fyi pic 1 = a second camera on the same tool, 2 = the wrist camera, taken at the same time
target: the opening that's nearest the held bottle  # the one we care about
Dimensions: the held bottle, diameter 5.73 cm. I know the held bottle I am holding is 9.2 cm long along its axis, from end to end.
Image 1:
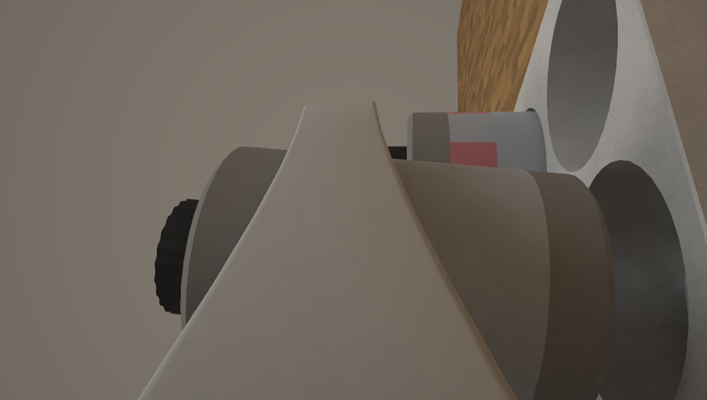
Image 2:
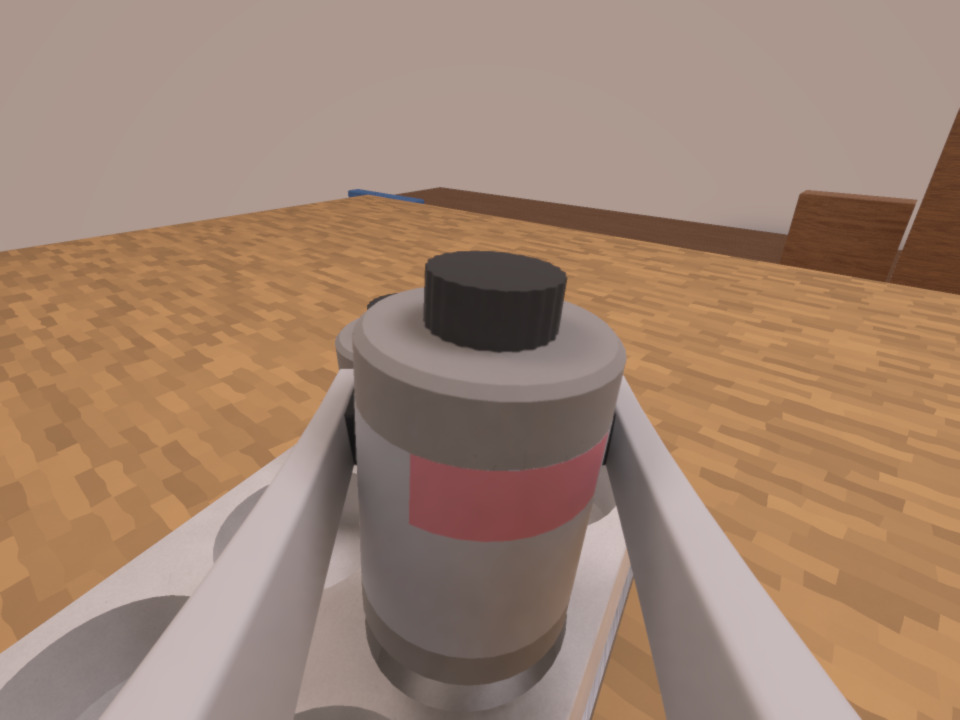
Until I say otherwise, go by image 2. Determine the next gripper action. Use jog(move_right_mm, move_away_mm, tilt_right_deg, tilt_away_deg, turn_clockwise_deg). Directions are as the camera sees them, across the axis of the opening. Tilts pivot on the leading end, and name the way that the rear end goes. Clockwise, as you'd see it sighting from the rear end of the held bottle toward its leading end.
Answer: jog(0.1, 3.7, -5, -1, 0)
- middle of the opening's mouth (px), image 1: [615, 287]
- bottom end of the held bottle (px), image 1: [563, 297]
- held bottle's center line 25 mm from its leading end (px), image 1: [454, 285]
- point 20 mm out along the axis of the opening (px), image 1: [527, 284]
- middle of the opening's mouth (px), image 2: [466, 603]
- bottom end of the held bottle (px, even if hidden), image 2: [465, 585]
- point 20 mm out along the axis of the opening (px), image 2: [465, 556]
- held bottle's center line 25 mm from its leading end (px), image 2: [472, 519]
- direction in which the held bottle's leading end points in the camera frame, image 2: [-0.08, 0.89, 0.44]
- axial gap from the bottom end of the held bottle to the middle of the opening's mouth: 13 mm
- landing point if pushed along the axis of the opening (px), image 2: [466, 614]
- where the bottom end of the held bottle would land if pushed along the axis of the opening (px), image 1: [621, 299]
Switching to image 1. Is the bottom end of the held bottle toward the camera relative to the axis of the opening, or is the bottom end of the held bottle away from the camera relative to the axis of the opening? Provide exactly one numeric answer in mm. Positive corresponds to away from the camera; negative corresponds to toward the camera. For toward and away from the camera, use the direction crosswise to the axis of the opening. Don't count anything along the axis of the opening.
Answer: -3
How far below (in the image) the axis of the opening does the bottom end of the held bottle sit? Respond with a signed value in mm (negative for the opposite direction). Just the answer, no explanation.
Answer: 3
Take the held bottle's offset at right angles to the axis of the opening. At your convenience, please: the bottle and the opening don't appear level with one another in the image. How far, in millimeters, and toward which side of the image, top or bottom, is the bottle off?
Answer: Toward the bottom, 3 mm
